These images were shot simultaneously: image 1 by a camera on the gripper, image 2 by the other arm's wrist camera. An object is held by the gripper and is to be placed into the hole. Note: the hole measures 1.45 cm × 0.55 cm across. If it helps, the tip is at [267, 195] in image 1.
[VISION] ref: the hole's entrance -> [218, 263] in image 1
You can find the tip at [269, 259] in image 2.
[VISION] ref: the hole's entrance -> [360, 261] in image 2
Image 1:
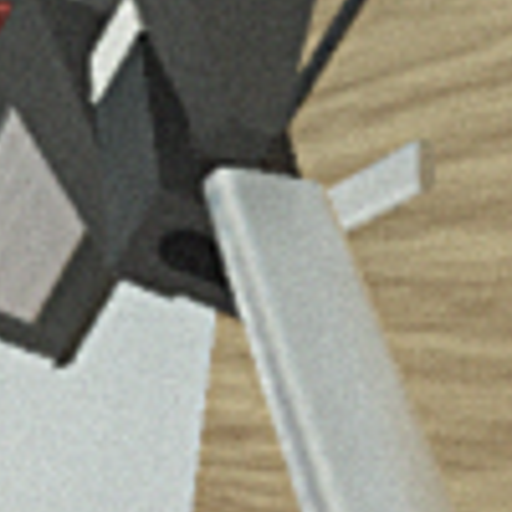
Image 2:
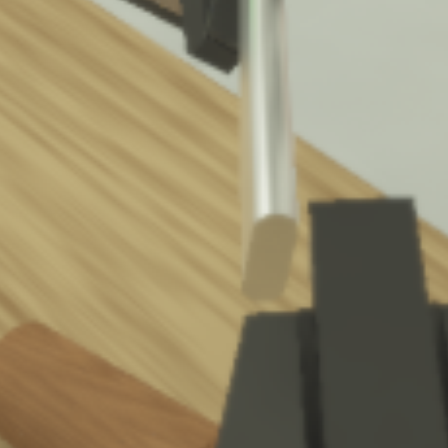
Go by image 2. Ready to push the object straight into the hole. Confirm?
No. Tilt the object's rear end 4.7° toward the camera, pivoting on its tip. Roll it 11.7° clockwise, as seen from its rear end. Shift the object 10.4 mm right. Then guide it straight in.
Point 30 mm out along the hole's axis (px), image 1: [250, 433]
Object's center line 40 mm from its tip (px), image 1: [354, 440]
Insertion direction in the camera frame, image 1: [-0.14, -0.64, 0.76]
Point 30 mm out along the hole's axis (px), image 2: [343, 90]
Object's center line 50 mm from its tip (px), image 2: [261, 22]
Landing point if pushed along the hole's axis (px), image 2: [269, 266]
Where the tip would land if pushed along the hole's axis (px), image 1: [266, 189]
